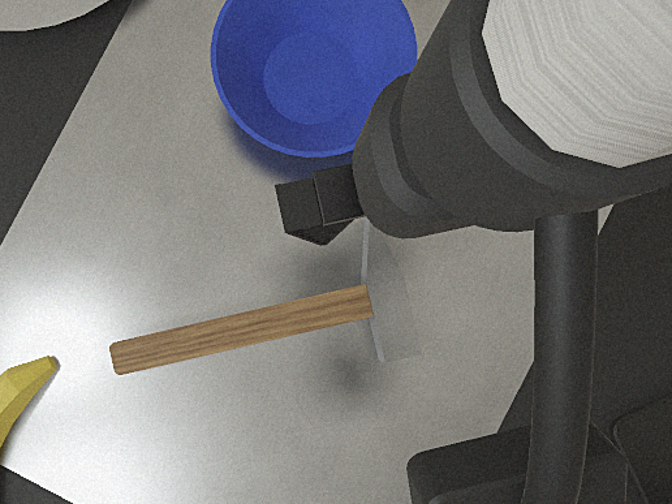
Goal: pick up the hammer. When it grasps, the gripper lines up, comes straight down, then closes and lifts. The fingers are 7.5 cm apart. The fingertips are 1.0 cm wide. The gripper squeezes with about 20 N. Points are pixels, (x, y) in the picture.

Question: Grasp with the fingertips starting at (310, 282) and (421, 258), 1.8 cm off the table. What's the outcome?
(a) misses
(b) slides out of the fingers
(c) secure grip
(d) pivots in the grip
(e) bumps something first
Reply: c
